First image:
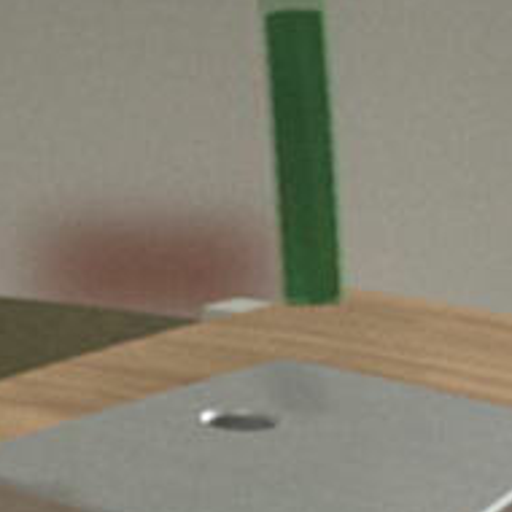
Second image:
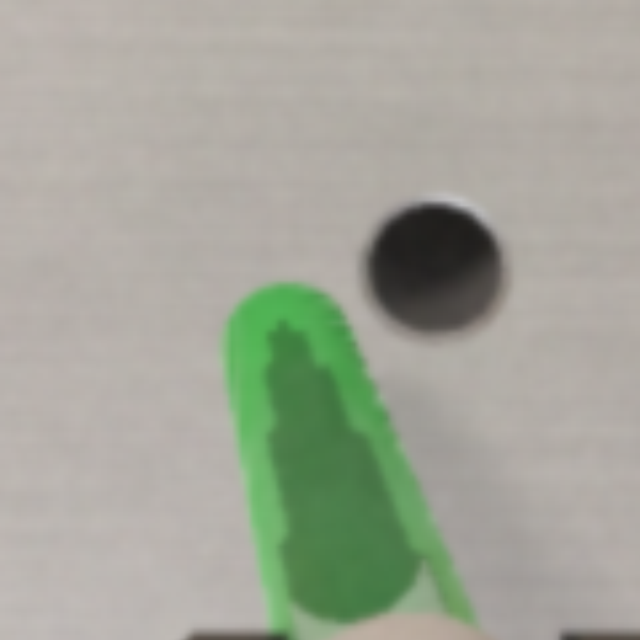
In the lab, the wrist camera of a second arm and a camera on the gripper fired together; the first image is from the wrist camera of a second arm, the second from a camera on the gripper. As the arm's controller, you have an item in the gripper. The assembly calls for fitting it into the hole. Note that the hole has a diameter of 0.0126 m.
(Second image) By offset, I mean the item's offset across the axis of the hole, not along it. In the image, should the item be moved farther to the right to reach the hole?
Yes

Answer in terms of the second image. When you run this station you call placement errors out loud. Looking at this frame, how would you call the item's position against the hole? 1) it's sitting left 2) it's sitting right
1

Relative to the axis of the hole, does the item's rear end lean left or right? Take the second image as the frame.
Right

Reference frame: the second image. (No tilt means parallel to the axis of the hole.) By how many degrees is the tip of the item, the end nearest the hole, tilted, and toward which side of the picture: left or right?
8° to the left

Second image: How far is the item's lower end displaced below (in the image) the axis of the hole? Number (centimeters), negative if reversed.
0.12

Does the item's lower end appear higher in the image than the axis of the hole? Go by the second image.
No

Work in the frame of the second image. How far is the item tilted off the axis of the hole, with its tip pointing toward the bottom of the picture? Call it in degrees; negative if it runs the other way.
0
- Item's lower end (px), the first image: (313, 303)
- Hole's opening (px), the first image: (240, 419)
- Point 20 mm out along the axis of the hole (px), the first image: (246, 310)
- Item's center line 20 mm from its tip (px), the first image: (306, 186)
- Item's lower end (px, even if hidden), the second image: (286, 344)
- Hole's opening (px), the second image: (435, 270)
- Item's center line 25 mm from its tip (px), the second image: (312, 431)
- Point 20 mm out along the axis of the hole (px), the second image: (436, 321)
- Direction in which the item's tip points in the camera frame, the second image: [-0.14, -0.14, 0.98]
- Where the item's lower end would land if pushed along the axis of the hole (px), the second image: (301, 283)
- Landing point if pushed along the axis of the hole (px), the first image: (303, 432)

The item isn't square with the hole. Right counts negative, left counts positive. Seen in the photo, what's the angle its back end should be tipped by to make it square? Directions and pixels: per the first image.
-7°

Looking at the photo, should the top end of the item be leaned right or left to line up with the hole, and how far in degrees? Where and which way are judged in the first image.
Right, 7°
